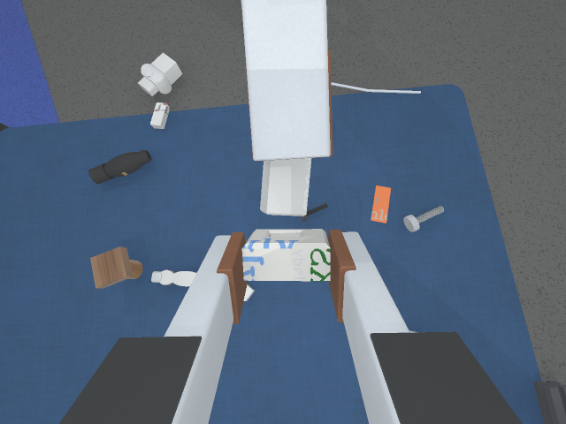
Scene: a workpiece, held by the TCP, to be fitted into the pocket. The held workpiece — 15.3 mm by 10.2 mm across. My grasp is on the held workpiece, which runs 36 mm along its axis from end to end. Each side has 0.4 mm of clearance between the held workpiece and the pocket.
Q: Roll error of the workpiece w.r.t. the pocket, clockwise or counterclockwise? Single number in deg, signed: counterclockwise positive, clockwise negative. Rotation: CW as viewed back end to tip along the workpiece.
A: 22
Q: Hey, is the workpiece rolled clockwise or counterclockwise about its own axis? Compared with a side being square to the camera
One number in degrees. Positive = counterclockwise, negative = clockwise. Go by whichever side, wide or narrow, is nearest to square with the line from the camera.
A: 18
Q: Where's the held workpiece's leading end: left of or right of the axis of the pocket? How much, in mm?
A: left, 1 mm
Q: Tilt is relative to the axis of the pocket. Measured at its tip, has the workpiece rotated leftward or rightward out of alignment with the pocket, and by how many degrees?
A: Leftward, 6°
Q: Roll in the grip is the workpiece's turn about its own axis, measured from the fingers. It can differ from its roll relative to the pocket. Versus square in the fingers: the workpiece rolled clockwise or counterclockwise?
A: counterclockwise
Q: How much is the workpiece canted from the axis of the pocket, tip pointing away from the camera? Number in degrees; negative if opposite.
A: -4
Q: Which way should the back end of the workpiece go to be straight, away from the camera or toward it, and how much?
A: Toward the camera, 4 degrees.
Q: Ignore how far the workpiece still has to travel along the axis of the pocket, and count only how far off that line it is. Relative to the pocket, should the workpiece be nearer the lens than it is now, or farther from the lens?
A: Farther
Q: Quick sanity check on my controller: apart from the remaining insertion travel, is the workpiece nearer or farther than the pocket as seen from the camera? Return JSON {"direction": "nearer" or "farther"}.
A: {"direction": "nearer"}
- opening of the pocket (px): (284, 233)
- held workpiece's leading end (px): (282, 213)
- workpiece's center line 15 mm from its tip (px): (285, 174)
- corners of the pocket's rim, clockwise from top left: (270, 230), (300, 230), (300, 236), (267, 236)
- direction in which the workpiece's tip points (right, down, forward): [-0.08, 0.99, 0.10]
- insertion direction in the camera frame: [0.02, 0.98, 0.18]
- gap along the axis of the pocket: 17 mm
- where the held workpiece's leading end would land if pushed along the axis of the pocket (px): (283, 255)
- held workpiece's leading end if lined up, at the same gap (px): (283, 201)
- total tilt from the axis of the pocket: 8 degrees
